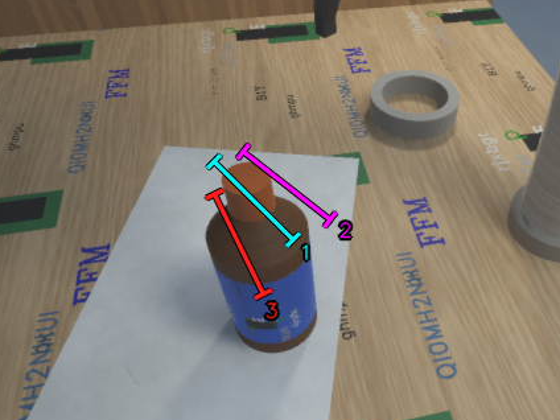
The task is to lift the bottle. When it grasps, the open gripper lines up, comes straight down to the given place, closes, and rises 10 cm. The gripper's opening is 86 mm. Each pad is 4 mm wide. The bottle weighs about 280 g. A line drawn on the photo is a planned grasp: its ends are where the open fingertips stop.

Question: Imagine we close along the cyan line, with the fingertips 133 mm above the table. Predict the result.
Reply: It's held firmly, and lifts cleanly.
